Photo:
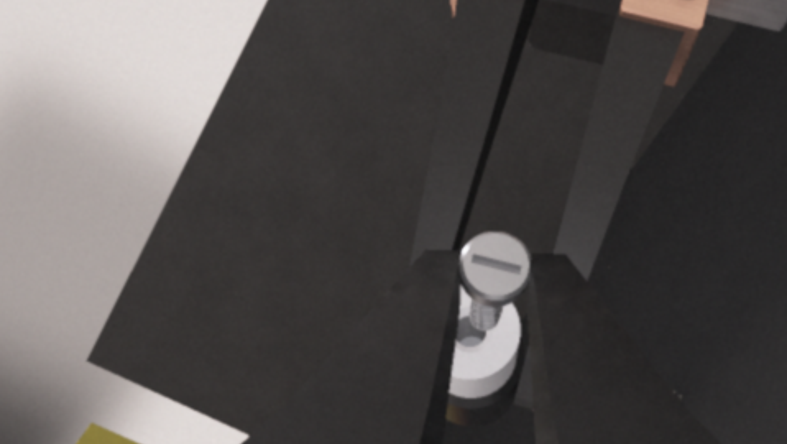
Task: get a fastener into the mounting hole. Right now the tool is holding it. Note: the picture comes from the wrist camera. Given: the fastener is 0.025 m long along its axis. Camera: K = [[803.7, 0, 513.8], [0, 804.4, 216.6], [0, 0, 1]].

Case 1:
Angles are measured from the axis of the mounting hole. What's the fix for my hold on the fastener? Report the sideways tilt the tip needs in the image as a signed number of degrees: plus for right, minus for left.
3°

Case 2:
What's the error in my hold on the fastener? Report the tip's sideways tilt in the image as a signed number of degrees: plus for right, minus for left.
-3°

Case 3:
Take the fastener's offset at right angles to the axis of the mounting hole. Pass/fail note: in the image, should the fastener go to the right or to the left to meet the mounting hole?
To the left
